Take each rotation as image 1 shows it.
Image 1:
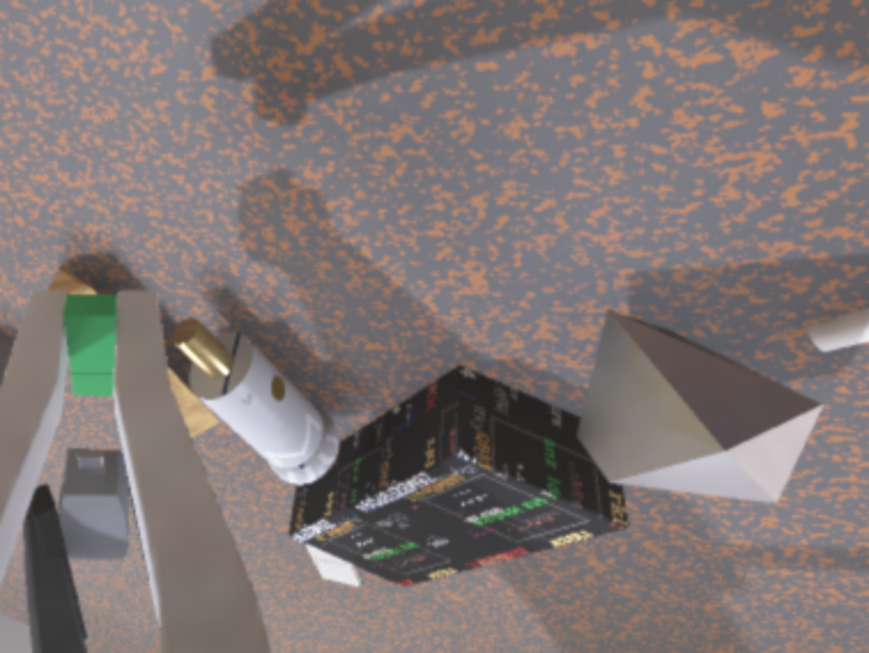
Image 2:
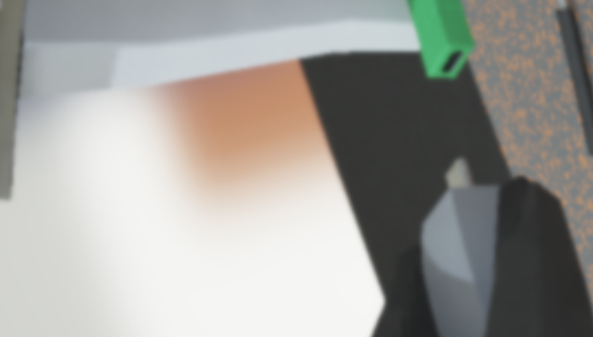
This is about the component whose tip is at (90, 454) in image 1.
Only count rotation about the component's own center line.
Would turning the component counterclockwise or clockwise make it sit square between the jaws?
Counterclockwise
